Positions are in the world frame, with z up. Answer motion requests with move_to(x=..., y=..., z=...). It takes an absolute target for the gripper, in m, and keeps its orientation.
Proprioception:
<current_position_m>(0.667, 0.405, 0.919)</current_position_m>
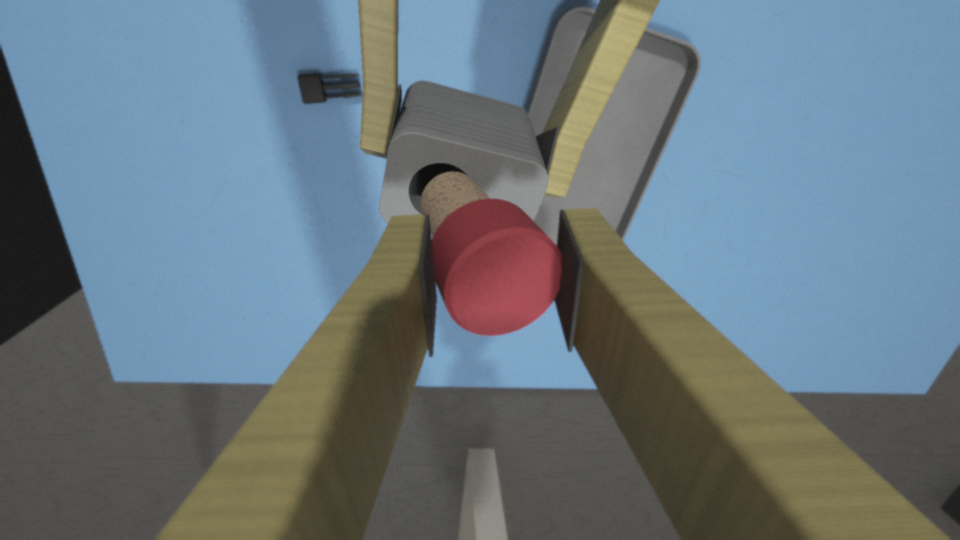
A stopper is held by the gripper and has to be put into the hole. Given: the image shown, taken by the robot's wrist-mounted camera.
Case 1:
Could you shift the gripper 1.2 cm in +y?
move_to(x=0.667, y=0.417, z=0.919)
